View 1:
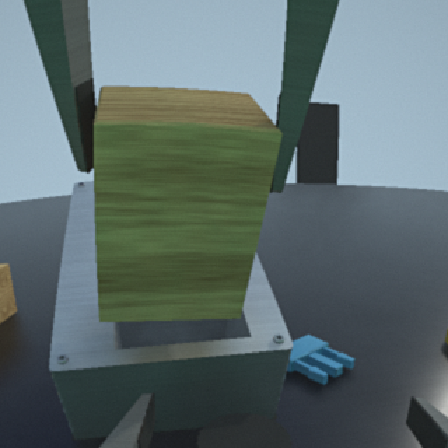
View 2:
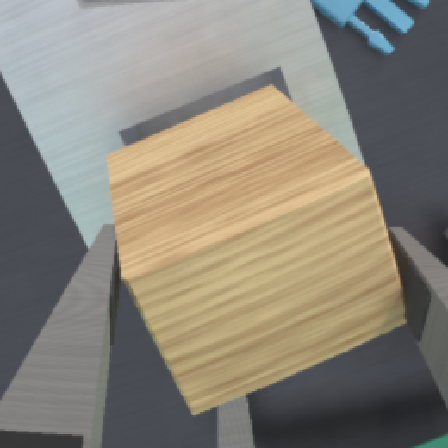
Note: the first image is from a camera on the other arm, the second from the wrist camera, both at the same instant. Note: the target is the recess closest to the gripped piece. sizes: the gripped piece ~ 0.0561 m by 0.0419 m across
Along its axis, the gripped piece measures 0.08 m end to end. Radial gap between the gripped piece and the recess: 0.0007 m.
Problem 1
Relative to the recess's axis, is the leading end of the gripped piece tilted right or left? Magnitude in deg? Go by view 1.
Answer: left, 5°
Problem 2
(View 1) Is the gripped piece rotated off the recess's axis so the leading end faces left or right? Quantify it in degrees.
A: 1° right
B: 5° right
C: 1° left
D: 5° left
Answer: D
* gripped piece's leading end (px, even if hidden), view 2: (212, 176)
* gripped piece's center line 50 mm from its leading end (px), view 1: (175, 182)
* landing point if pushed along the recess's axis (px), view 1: (166, 309)
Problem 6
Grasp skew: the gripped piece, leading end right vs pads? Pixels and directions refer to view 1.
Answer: no
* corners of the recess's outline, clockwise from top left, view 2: (118, 131), (280, 66), (320, 179), (167, 239)
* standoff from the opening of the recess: 12.7 mm
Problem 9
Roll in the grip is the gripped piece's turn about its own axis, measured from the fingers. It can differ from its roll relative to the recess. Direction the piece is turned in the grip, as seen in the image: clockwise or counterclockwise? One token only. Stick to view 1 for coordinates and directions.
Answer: counterclockwise
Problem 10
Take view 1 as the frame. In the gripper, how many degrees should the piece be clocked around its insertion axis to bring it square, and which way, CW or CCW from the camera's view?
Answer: 24° CW
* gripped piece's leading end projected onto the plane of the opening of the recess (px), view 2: (208, 162)
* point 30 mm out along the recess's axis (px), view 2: (233, 191)
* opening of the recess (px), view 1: (177, 308)
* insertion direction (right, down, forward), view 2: [0.00, -0.34, 0.94]
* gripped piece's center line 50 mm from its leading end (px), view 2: (247, 244)
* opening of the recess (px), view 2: (222, 156)
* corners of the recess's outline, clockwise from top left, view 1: (113, 283), (231, 274), (251, 337), (114, 349)
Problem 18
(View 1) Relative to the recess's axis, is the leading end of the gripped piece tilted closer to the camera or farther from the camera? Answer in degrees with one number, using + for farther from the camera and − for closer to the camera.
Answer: 0
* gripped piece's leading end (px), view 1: (166, 287)
